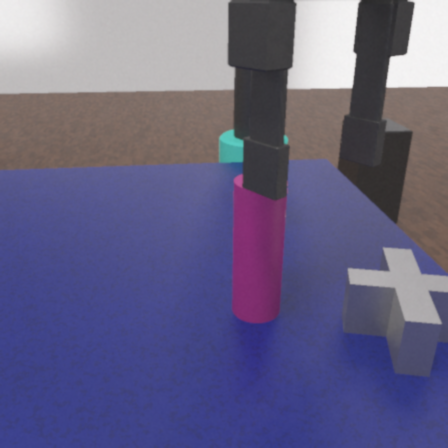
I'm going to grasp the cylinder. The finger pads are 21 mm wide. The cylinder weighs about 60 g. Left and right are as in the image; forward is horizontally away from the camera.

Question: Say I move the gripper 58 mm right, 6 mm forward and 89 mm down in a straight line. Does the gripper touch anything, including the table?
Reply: Yes.
